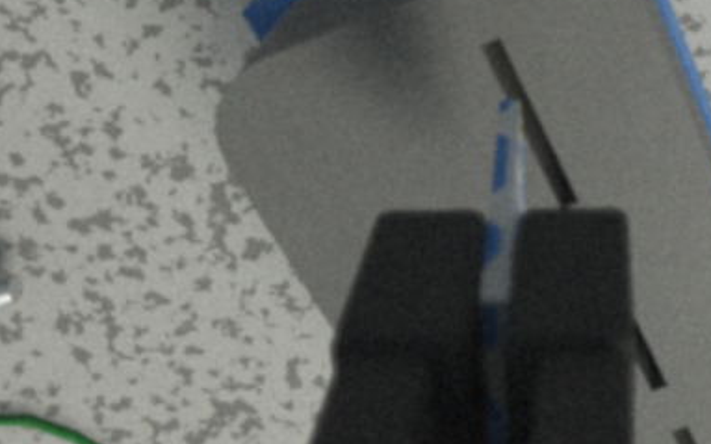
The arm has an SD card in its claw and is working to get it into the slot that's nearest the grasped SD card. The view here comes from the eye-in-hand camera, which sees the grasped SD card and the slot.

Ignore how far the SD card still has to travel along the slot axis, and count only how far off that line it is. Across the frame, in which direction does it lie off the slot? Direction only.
left
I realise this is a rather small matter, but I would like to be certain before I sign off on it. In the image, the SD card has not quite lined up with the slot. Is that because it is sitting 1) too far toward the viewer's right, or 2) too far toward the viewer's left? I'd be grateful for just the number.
2
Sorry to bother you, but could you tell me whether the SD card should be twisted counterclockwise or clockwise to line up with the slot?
Counterclockwise
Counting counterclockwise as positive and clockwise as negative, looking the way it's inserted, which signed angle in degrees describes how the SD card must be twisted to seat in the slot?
22°
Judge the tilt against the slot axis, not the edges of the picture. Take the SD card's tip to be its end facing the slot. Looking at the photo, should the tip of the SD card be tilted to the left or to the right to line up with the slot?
To the right.
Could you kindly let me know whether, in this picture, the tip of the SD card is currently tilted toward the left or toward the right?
The tip is tilted toward the left.
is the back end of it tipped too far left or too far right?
right
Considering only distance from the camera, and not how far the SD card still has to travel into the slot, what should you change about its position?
Move it closer to the camera
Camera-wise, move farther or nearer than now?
Nearer
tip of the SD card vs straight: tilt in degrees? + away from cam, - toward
-2°
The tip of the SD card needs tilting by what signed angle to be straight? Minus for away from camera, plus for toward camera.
-2°
